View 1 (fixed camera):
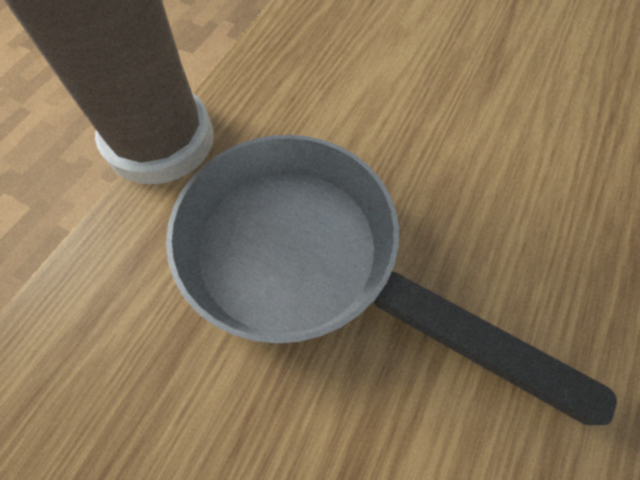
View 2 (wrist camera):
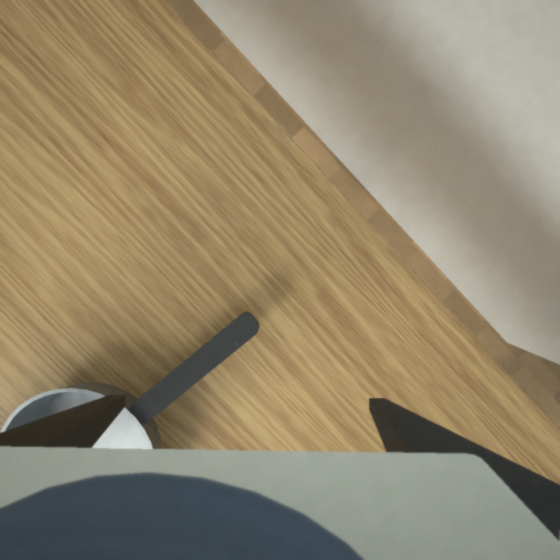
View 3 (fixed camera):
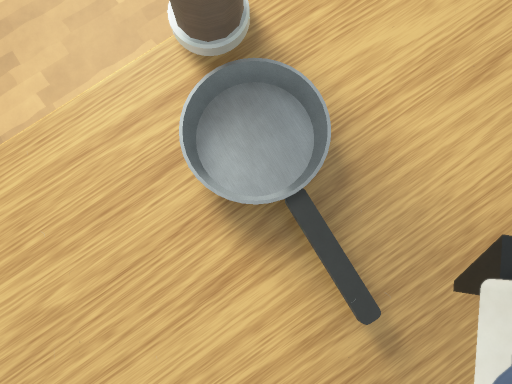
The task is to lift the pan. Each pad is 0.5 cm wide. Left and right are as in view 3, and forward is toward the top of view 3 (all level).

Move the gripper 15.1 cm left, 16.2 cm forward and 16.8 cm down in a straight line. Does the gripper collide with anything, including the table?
No.
